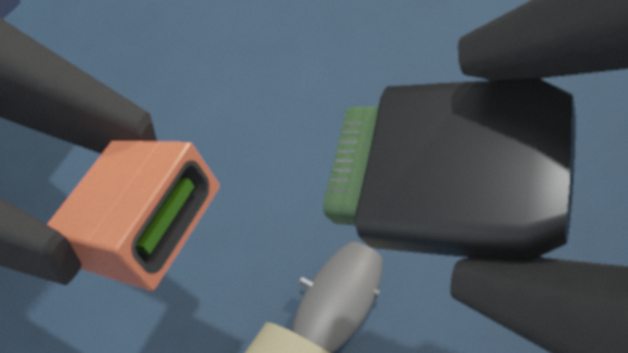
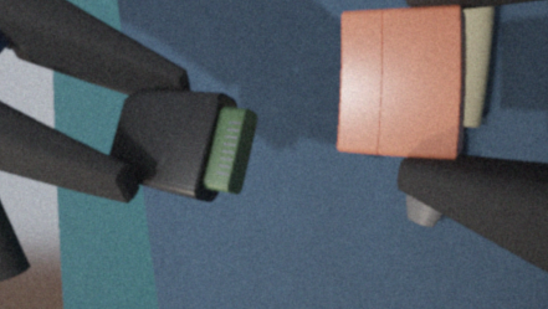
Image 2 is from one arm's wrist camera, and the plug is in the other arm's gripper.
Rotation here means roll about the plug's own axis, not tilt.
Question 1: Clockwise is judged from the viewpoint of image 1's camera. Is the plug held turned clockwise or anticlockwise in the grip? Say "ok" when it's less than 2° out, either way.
Clockwise
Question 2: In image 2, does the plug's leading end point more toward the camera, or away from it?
Toward
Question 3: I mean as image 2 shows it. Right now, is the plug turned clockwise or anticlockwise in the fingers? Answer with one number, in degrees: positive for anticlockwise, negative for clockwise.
24
